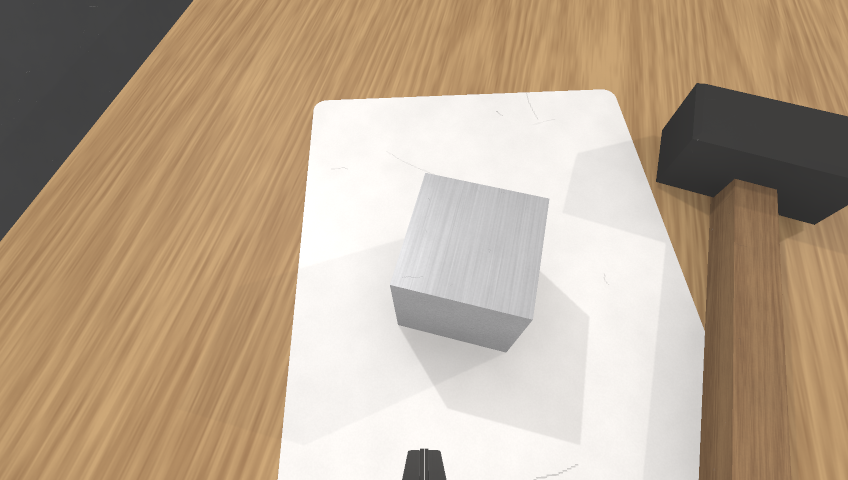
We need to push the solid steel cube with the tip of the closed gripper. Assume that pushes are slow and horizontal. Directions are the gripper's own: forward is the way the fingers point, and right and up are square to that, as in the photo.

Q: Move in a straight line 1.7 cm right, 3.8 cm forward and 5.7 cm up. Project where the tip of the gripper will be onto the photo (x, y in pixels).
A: [460, 289]

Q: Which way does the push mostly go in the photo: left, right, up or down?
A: up

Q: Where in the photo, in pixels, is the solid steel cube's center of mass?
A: [467, 266]

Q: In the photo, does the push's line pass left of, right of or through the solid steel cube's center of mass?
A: Through it

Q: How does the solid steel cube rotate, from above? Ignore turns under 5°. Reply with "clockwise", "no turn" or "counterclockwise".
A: no turn

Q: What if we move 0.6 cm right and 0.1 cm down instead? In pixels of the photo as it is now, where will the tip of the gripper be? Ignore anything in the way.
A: [439, 461]
